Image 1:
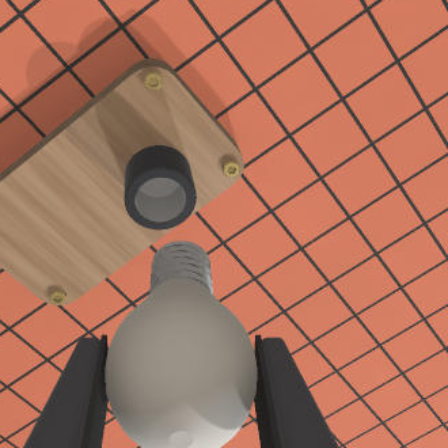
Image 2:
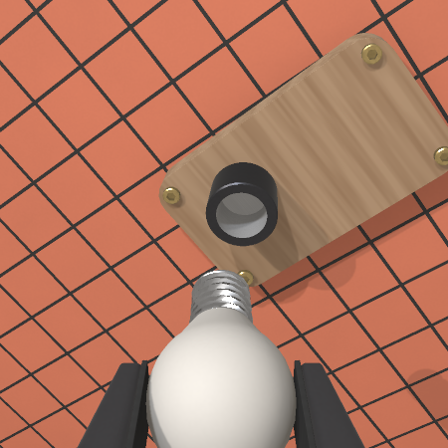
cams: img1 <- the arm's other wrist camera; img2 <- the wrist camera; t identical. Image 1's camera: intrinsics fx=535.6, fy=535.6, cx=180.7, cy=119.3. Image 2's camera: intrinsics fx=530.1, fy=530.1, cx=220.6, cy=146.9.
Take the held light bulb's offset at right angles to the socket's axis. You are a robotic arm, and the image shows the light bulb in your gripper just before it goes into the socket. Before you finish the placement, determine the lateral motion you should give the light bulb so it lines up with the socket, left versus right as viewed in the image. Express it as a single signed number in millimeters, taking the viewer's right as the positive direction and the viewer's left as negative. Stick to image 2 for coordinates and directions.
+2.7 mm
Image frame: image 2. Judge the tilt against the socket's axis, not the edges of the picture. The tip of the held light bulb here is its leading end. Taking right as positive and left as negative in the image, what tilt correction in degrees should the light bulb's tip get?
5°
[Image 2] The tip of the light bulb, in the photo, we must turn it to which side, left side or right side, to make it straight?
right
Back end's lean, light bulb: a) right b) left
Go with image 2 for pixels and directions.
a
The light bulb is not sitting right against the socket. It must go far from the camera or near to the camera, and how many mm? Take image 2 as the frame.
Near to the camera, by 2.8 mm.
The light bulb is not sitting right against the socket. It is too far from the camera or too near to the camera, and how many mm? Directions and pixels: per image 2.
Too far from the camera, by 2.8 mm.
